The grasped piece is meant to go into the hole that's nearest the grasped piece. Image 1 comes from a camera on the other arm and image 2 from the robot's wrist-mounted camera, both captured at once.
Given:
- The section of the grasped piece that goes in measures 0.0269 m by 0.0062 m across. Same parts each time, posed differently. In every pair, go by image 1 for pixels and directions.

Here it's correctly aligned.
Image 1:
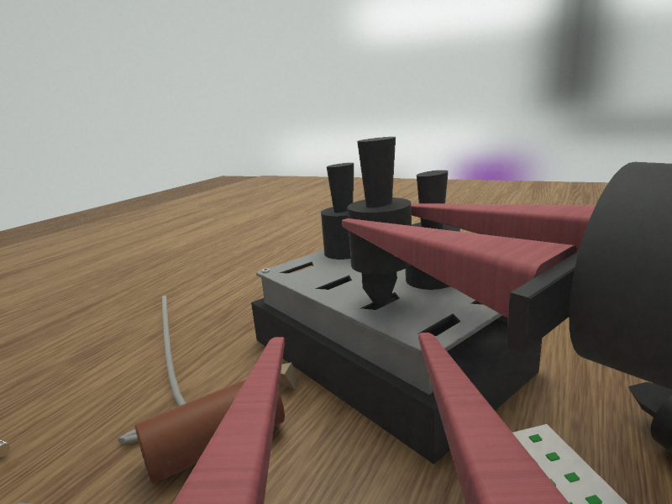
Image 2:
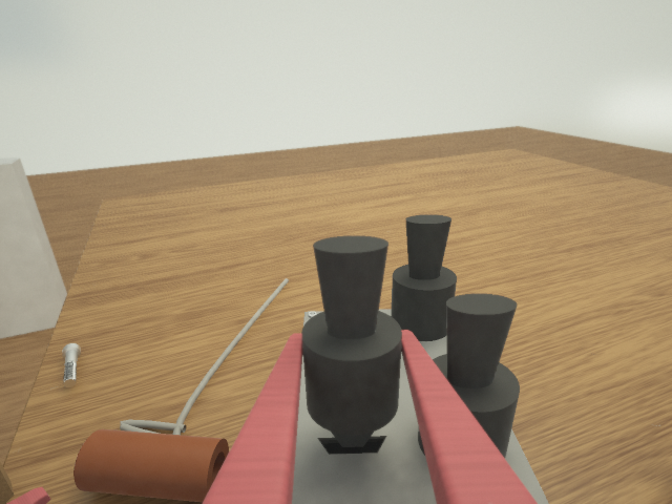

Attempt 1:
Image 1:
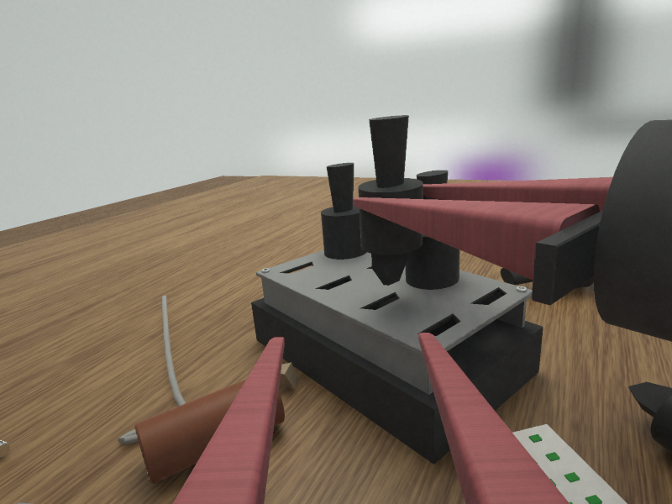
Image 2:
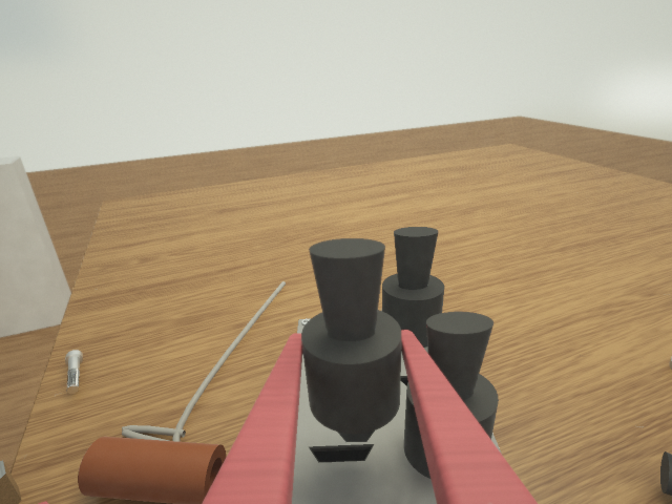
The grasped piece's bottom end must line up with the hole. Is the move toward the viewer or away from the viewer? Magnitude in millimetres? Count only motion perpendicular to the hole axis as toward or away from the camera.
3.6 mm toward

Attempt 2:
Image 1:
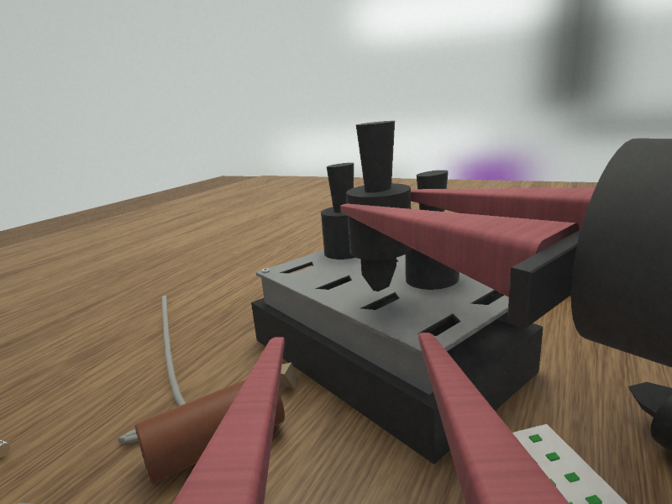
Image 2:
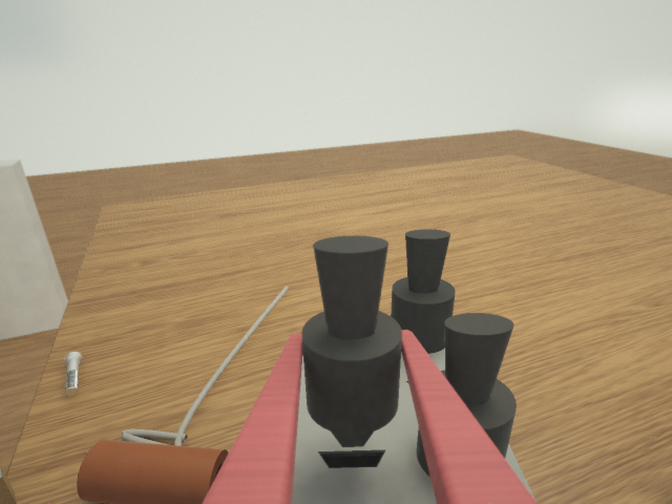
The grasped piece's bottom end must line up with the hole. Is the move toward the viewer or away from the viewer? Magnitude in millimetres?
0.3 mm toward

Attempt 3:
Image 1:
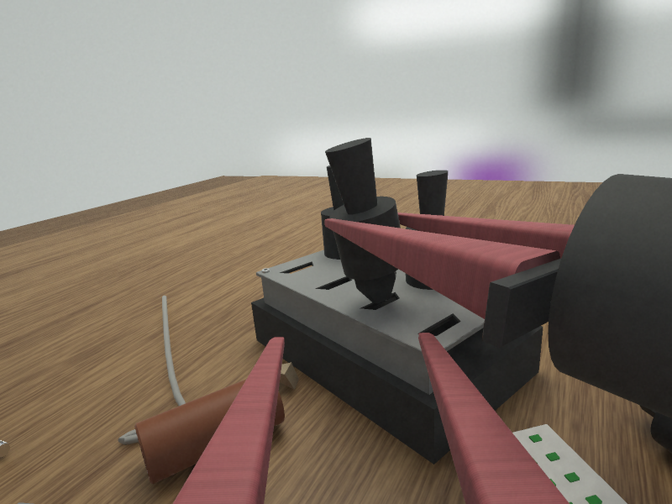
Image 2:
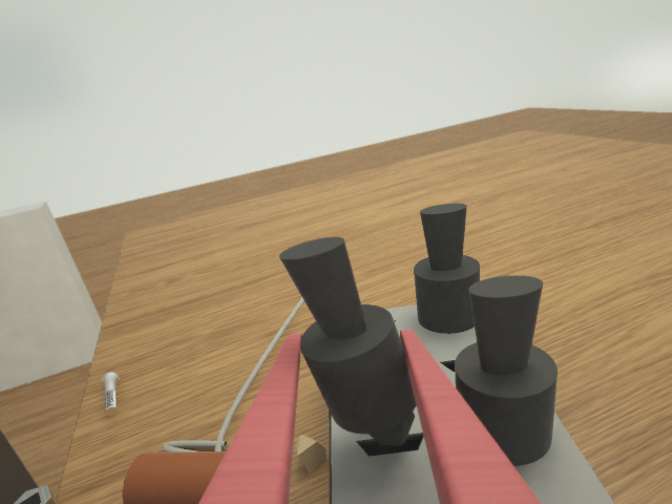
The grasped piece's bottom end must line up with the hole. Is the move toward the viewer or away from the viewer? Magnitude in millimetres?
0.1 mm toward
